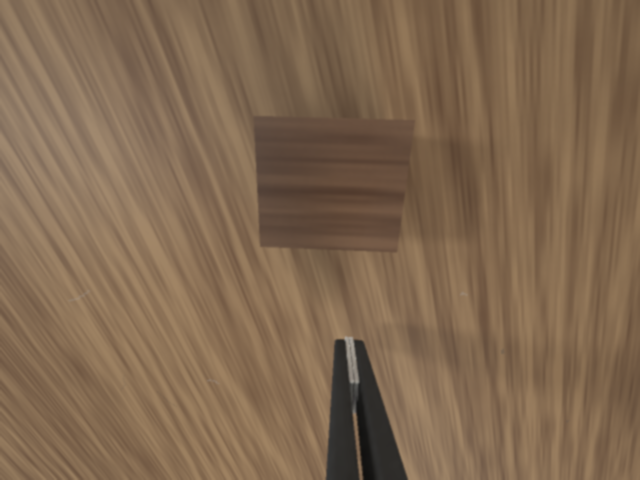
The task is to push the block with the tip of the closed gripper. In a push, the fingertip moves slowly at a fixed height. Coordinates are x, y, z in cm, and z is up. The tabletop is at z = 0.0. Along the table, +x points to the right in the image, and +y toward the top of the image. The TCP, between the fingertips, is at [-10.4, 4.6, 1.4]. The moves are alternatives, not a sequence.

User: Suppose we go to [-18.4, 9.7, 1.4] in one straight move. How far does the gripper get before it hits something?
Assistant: All the way

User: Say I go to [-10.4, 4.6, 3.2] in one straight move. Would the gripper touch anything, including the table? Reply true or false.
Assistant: false

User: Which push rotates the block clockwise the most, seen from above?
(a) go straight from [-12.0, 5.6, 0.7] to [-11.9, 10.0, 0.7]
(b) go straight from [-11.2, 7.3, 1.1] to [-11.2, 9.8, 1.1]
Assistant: (a)
